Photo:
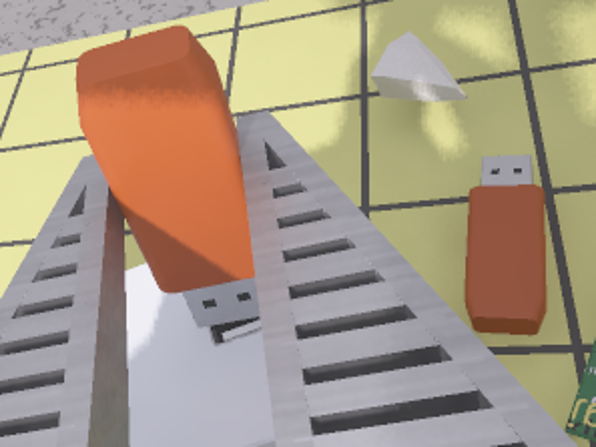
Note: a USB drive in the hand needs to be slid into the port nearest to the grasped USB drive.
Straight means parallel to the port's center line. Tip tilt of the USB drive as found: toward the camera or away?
As found, the tip is tilted 2° toward the camera.
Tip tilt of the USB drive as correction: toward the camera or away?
As correction, the tip should be tilted 2° away from the camera.
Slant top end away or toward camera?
toward
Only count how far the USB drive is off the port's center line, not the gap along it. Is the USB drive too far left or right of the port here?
left
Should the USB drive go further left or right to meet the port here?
right
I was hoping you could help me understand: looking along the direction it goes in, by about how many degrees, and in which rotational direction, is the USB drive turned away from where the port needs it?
9° clockwise
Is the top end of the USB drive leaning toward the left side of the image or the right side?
Right side
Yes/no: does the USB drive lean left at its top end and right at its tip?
no
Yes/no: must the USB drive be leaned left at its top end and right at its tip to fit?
yes
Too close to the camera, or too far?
Too far.
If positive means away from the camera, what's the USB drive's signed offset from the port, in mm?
+1.5 mm
